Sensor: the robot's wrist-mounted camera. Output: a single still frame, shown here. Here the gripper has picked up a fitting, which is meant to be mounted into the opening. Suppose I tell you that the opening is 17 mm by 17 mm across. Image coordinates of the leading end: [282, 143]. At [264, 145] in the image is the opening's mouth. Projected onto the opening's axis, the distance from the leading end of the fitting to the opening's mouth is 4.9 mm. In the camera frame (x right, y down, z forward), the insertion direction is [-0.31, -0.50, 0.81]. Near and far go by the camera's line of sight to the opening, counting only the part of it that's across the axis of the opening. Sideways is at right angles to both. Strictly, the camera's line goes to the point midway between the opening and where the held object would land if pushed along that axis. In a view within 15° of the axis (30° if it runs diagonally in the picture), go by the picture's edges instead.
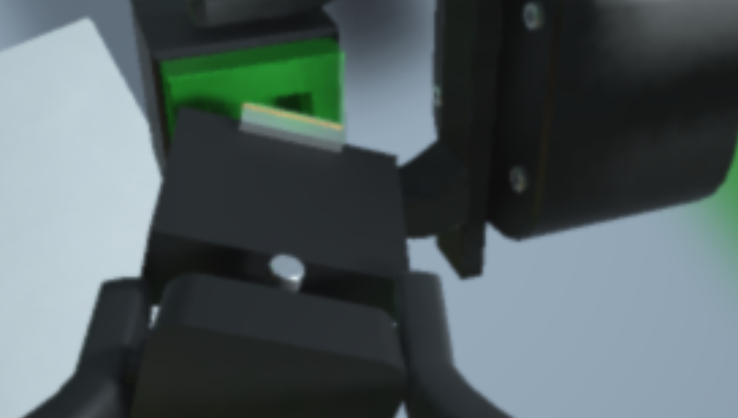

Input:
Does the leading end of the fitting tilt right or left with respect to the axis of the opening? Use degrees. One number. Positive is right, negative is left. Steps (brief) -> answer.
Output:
Leading end at [282, 143]
50 mm back along its center line: [268, 357]
If it were straight, that would be at [384, 327]
The difference has a component of 116.8 px left
At about 8.04 px/mm, that's 116.8 / 8.04 = 14.5 mm
Its back end leans asin(14.5 / 50) = 17° that way, so its leading end points right
So: 17

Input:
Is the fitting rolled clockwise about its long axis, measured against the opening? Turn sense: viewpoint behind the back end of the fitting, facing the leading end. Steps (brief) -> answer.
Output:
Across its leading end, its midline runs from [245, 135] to [319, 152]
Matched to the opening, that would run from [245, 144] to [320, 143]
So it's rolled about 16° clockwise
So: Yes

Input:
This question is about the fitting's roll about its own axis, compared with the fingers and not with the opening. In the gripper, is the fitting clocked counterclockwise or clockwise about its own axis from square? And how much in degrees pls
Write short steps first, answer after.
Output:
Across its leading end, its midline runs from [245, 135] to [319, 152]
Square in the fingers, that would run from [245, 144] to [320, 143]
So it's rolled about 16° clockwise
So: Clockwise, 16°

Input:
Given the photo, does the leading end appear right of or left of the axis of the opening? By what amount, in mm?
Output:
Right, 2.9 mm

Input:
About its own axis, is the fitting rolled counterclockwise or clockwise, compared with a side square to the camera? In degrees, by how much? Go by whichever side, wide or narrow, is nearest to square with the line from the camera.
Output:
Clockwise, 10°

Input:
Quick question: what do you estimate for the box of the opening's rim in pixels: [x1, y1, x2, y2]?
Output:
[211, 93, 312, 195]

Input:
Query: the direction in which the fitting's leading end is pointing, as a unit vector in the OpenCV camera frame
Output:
[-0.02, -0.57, 0.82]

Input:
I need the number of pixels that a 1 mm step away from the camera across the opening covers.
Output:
4.9

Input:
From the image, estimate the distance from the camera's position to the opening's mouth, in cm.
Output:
16.1 cm

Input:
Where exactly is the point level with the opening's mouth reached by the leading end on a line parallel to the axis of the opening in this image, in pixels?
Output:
[275, 130]
